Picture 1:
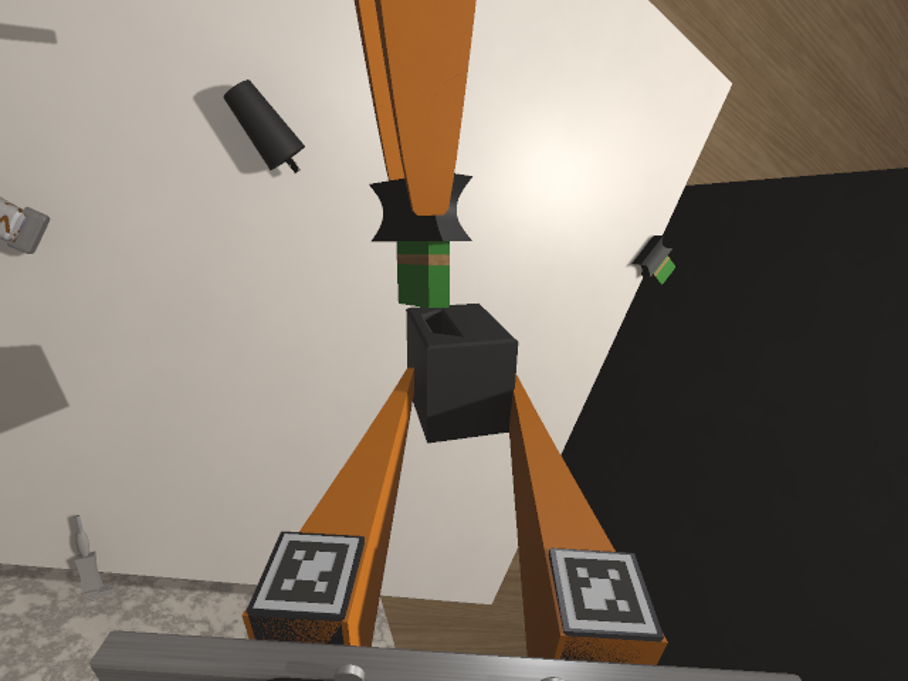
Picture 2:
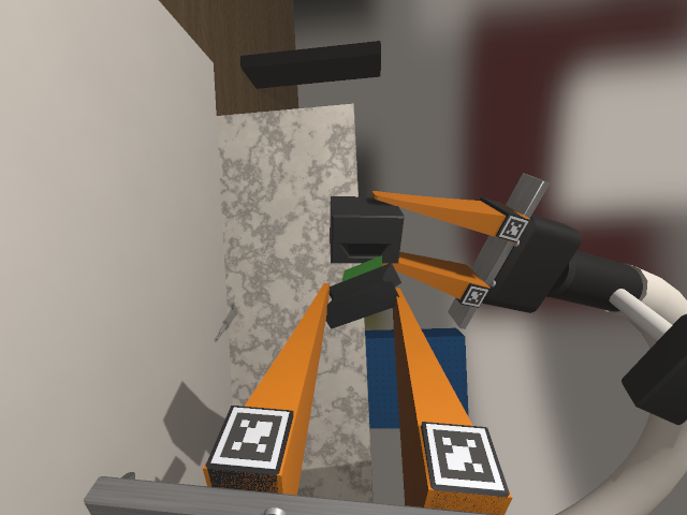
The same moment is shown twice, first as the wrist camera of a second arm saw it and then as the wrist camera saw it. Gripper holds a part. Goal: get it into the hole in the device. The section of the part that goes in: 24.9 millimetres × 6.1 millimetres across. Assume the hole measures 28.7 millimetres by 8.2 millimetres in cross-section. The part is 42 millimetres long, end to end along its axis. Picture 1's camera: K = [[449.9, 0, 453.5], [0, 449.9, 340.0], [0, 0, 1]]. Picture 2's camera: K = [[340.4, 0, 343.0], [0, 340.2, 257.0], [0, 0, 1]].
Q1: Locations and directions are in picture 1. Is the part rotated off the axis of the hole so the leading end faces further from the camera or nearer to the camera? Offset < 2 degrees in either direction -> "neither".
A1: Nearer
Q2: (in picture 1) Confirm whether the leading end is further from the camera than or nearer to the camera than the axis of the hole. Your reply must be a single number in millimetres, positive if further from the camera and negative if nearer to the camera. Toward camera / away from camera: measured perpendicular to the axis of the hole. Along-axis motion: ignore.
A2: -1.3
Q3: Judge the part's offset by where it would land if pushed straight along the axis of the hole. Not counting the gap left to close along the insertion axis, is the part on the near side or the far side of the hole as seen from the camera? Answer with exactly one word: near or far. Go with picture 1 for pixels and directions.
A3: near
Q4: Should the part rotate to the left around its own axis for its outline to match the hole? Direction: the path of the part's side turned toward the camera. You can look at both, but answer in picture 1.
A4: Yes
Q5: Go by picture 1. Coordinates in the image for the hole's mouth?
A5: (439, 322)
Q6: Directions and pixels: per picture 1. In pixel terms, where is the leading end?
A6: (419, 305)
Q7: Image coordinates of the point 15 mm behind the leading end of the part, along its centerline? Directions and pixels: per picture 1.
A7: (418, 262)
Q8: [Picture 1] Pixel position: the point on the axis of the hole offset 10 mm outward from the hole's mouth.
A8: (439, 296)
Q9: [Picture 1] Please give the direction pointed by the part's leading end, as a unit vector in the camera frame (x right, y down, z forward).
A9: [0.00, 0.98, 0.21]
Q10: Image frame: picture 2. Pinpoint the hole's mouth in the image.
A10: (364, 251)
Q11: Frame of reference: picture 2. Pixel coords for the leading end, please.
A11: (365, 266)
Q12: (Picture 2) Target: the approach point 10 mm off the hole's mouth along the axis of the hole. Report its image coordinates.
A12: (366, 258)
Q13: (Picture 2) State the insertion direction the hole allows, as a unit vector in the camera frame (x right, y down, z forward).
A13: [-0.06, -0.46, 0.89]
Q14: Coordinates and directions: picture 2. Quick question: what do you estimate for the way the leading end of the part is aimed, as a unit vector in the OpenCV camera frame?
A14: [0.12, -0.43, 0.90]
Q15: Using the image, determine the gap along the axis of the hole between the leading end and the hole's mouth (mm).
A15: 7.0 mm
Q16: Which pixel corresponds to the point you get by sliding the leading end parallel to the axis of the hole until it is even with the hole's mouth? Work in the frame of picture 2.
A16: (363, 261)
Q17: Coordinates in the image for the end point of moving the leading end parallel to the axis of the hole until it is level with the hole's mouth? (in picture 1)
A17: (419, 323)
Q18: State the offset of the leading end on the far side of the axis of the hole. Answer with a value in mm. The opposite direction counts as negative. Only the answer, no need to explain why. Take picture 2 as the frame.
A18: 6.8
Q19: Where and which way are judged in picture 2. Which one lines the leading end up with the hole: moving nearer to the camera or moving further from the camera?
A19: Nearer
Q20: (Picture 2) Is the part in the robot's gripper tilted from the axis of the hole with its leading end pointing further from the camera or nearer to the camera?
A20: Further
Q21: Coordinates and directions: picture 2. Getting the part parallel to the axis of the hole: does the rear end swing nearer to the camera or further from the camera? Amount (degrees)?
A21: Further, 4 degrees
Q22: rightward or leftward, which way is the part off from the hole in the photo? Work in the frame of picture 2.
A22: leftward
